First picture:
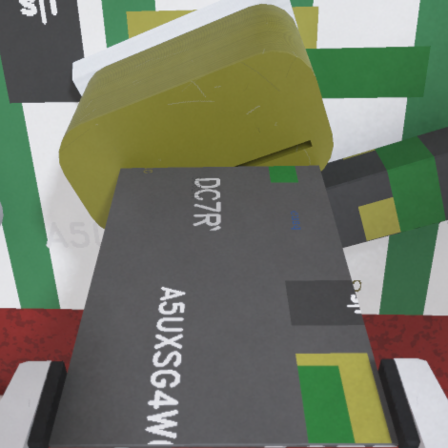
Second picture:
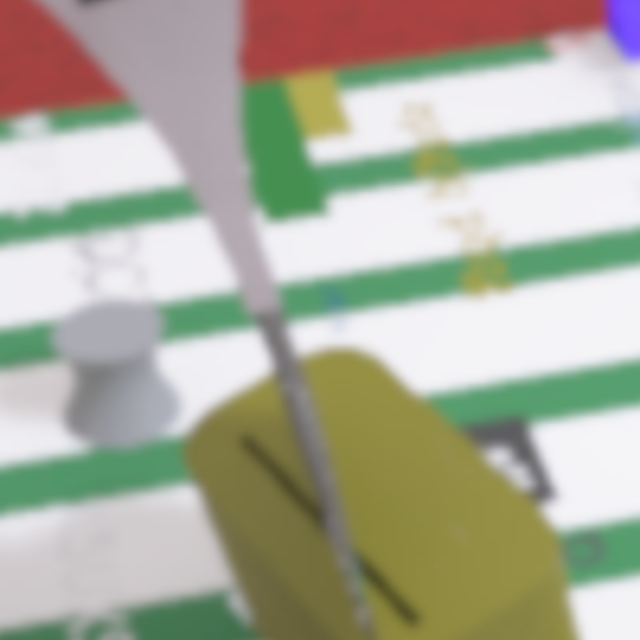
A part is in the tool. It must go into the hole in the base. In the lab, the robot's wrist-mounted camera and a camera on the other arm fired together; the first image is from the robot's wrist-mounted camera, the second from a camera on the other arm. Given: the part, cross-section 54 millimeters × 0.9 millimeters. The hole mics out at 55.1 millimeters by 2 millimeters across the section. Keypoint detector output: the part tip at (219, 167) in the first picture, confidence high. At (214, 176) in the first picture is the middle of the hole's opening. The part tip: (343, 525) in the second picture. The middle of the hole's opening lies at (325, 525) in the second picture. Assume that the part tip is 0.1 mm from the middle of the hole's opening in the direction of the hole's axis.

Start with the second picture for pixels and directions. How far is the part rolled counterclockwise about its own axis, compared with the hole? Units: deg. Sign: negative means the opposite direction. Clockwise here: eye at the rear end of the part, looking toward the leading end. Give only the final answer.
-21
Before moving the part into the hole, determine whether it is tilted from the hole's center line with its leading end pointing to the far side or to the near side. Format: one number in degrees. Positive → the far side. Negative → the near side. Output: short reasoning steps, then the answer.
If it were straight, the part would be seen about 45° from end-on
It's seen about 45° from end-on
Its rear end leans 45 - 45 = 0°
So: 0
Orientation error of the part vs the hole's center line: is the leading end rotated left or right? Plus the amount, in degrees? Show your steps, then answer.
Leading end at (343, 525)
30 mm back along its center line: (296, 387)
If it were straight, that would be at (296, 387)
The difference has a component of 0.0 px left
At about 6.83 px/mm, that's 0.0 / 6.83 = 0.0 mm
Its rear end leans asin(0.0 / 30) = 0° that way
So: 0 degrees
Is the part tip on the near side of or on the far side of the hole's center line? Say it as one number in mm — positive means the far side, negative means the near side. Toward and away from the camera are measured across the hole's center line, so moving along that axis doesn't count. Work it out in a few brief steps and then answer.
The second picture: leading end at (343, 525), hole at (325, 525)
The first picture: leading end at (219, 167), hole at (214, 176)
Let g be the gap along the axis, d the offset away from the second picture's camera, and s the offset to the right in the second picture
s ≈ 2.7 mm
In the second picture it looks -1.0 mm out along the axis: 0.71 g + 0.7 d = -1.0
In the first picture it looks 1.4 mm across the axis (right is positive): -1.0 d - 0.08 s = 1.4
Solving: g = 0.2 mm, d = -1.6 mm
So: -1.6
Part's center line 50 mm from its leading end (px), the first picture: (220, 290)
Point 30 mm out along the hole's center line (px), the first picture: (214, 242)
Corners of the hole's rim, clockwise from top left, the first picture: (125, 204), (308, 140), (311, 146), (128, 209)
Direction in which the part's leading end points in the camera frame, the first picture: [0.01, -0.62, 0.78]
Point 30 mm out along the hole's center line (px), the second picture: (276, 387)
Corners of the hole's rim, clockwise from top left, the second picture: (239, 440), (249, 434), (421, 619), (410, 626)
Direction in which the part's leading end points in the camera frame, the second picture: [0.21, 0.67, 0.71]
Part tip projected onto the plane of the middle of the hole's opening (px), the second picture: (344, 526)
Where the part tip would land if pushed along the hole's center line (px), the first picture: (219, 167)
